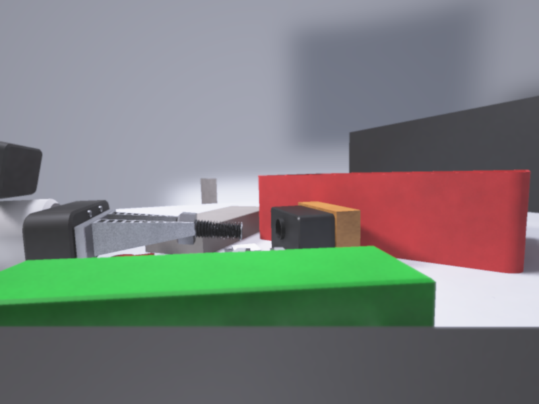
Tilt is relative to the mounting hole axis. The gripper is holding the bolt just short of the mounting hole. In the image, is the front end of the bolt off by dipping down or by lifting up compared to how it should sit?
down
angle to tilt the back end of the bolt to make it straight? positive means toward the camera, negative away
+8°
